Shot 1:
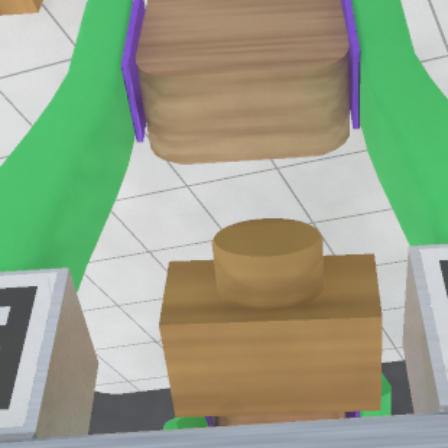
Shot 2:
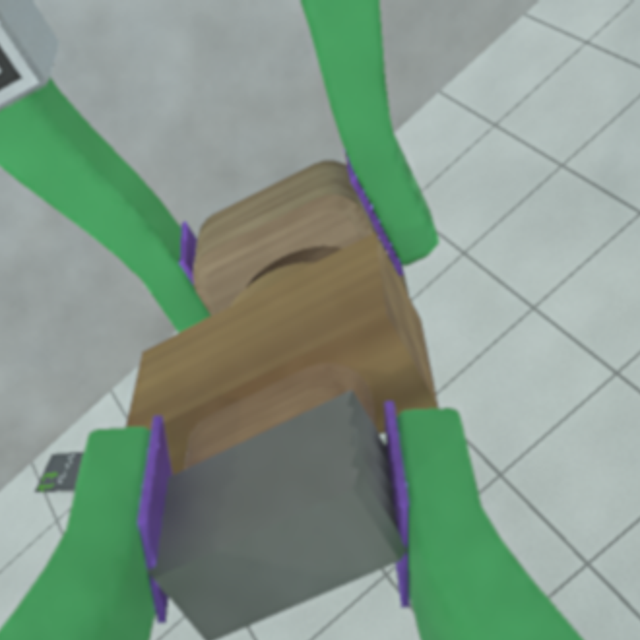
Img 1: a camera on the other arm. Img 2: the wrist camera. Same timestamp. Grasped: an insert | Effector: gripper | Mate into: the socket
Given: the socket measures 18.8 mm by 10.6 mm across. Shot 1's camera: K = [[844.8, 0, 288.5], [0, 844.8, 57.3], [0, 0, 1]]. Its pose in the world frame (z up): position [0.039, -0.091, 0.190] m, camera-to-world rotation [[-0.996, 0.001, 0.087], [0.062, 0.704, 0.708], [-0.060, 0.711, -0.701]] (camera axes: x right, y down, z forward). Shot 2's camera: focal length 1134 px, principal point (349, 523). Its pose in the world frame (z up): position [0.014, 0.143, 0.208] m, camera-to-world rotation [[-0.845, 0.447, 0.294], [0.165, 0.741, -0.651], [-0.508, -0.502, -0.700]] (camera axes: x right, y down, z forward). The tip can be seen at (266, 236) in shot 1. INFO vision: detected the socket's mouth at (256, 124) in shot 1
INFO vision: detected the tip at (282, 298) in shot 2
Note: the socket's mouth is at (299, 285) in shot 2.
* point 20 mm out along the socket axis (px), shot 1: (264, 224)
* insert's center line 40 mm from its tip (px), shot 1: (280, 406)
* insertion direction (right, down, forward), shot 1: [-0.05, -0.84, -0.54]
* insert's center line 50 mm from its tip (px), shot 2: (277, 516)
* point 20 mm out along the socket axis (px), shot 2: (301, 350)
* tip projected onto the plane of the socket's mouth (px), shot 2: (281, 248)
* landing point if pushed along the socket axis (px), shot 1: (259, 152)
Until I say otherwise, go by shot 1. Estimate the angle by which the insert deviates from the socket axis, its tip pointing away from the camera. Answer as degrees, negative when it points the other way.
1
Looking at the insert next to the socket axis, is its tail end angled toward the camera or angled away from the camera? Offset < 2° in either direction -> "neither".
neither
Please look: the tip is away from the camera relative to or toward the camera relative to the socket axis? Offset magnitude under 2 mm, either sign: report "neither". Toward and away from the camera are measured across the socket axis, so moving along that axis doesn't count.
toward
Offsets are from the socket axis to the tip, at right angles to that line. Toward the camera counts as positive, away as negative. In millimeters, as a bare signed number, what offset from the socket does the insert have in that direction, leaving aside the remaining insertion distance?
7
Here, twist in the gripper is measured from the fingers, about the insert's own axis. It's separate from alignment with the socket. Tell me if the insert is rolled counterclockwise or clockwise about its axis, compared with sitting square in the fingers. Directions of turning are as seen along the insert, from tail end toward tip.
counterclockwise
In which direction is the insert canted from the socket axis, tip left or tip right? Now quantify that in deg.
0°
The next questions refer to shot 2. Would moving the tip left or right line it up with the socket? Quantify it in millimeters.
right, 3 mm
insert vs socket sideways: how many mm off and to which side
3 mm, left
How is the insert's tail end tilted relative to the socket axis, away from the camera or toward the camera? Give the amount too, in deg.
toward, 1°
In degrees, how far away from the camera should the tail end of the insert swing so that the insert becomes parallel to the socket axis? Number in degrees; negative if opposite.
1
